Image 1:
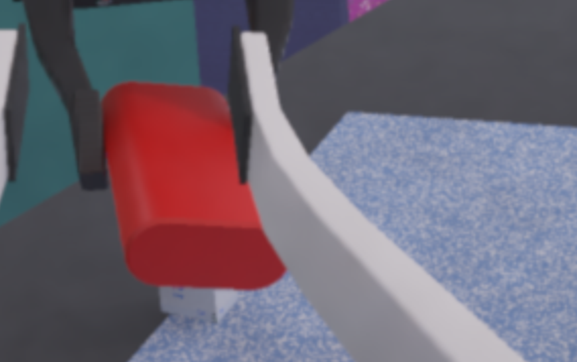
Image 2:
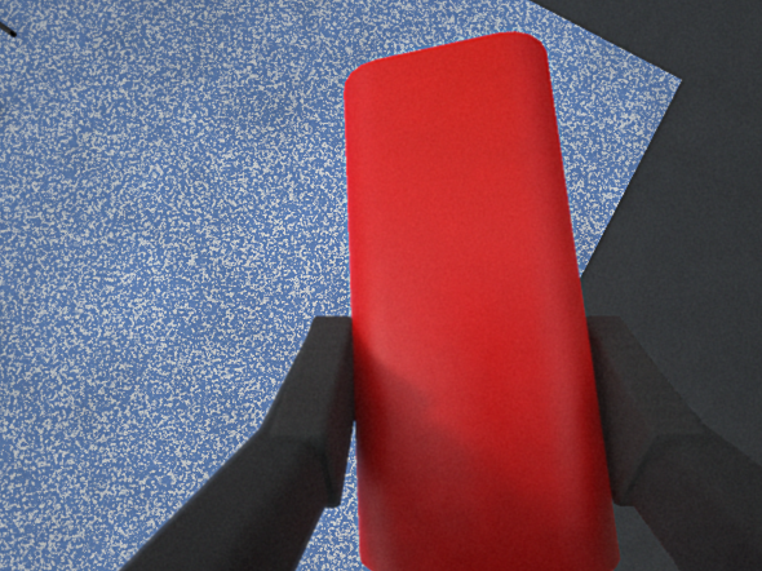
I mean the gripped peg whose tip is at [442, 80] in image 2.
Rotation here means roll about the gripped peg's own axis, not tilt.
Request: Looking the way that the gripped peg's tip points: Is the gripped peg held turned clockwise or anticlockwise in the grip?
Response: Anticlockwise
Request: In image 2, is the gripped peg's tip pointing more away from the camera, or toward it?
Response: Away
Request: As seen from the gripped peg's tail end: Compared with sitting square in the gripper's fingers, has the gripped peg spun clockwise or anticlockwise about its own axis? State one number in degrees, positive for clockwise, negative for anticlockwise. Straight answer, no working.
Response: -12
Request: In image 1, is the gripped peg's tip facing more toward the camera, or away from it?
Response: Toward
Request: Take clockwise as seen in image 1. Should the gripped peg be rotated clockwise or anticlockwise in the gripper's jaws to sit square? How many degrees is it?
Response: Anticlockwise, 12°
